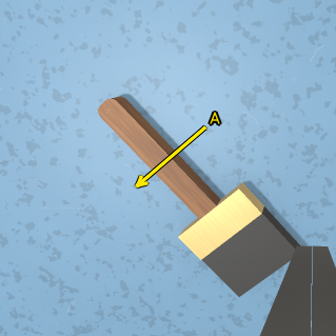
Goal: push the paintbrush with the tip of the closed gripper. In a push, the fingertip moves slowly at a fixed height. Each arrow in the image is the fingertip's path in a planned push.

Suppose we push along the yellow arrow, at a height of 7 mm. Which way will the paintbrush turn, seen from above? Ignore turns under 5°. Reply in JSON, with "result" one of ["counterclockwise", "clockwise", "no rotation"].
{"result": "counterclockwise"}
